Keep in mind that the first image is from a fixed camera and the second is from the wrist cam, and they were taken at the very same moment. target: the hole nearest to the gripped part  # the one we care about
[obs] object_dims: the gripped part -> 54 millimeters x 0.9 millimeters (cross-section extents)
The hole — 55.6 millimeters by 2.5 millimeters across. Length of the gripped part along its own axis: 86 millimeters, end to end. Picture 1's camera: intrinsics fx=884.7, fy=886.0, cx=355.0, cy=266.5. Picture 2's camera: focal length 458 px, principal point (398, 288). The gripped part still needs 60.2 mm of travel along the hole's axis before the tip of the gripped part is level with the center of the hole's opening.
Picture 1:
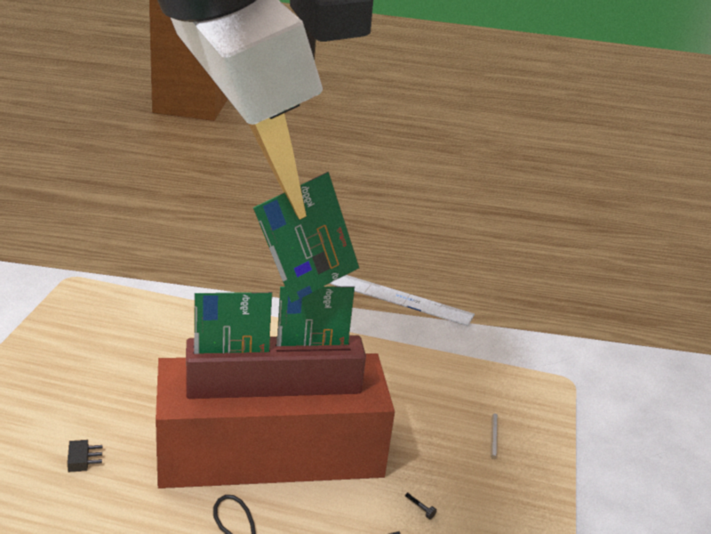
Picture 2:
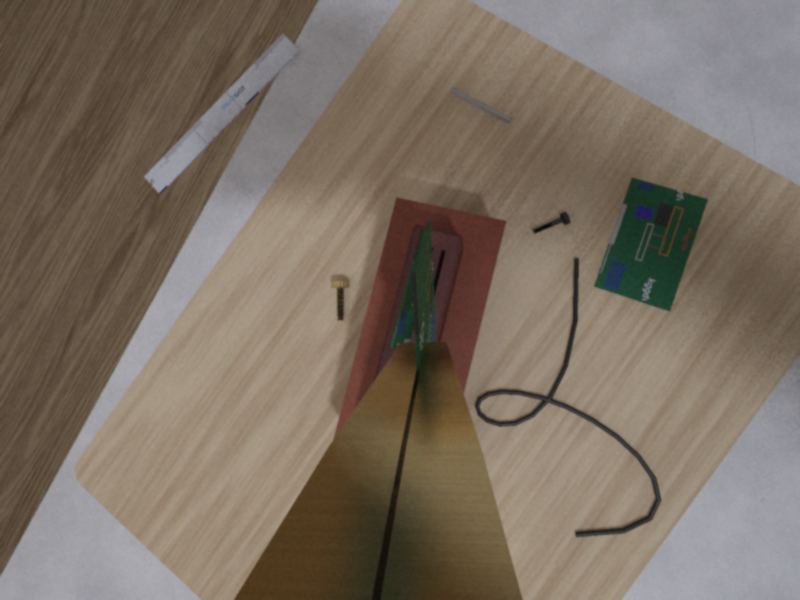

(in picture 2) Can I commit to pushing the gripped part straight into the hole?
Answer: No. Swing the gripped part's tail end 22 degrees toward the top of the picture, pivoting on its tip. Twist it 15 degrees clockwise, as seen from its tail end. Move the gripped part 5.2 mm to the left and 2.4 mm toward the bottom of the picture. Then push it straight in.
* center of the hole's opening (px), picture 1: (313, 350)
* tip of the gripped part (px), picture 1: (325, 285)
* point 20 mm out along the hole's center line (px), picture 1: (315, 328)
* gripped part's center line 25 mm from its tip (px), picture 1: (316, 259)
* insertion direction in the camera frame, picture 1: [-0.09, 0.85, 0.52]
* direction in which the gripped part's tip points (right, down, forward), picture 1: [0.24, 0.72, 0.65]
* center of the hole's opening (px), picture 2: (431, 299)
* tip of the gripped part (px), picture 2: (432, 283)
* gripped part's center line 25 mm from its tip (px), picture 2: (430, 302)
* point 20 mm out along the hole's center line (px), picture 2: (428, 296)
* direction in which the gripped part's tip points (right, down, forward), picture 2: [0.11, -0.28, 0.95]
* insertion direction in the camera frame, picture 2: [0.15, 0.09, 0.98]
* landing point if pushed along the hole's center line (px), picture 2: (440, 294)
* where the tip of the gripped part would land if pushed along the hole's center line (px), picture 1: (319, 353)
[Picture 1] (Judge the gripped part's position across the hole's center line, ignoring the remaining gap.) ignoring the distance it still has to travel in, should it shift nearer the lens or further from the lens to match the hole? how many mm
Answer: further from the lens, 3.7 mm
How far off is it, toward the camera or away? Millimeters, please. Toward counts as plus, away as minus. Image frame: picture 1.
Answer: +3.7 mm
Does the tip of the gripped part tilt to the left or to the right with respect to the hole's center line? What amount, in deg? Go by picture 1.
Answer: 19 degrees right
